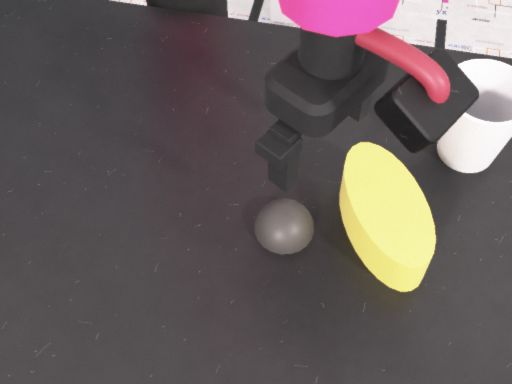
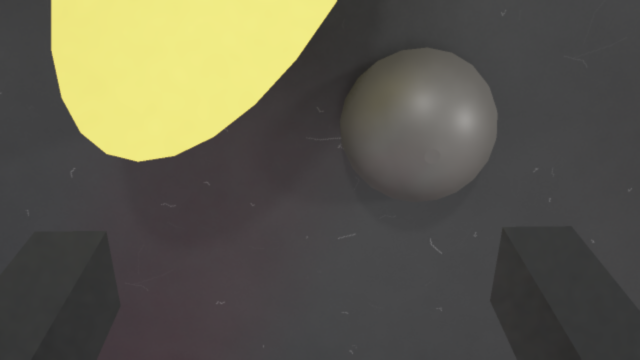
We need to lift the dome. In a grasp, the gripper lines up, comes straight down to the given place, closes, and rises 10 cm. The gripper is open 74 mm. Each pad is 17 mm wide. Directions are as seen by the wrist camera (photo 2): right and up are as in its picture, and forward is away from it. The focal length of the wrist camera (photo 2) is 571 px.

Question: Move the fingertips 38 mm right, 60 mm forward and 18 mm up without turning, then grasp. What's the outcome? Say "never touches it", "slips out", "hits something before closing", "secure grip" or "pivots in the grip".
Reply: slips out
